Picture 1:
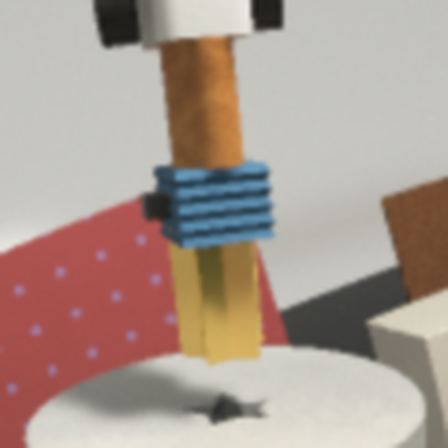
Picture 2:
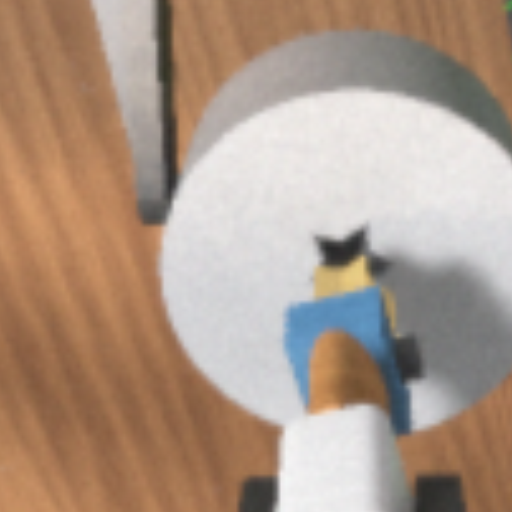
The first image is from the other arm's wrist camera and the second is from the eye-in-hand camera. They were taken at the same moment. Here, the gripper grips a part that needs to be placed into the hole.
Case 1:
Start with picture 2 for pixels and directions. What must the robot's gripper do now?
It's lined up and straight, so guide it straight in.
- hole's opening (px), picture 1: (230, 408)
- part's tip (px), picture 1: (225, 353)
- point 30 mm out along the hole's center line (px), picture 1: (210, 196)
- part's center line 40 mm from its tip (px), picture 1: (196, 61)
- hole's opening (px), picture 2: (349, 264)
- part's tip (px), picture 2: (349, 289)
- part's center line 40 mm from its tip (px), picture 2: (350, 460)
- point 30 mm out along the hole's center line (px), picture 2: (349, 374)
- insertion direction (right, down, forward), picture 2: [0.03, -0.66, 0.75]
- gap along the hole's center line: 8.1 mm
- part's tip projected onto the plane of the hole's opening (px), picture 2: (349, 263)
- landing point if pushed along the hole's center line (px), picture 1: (230, 408)
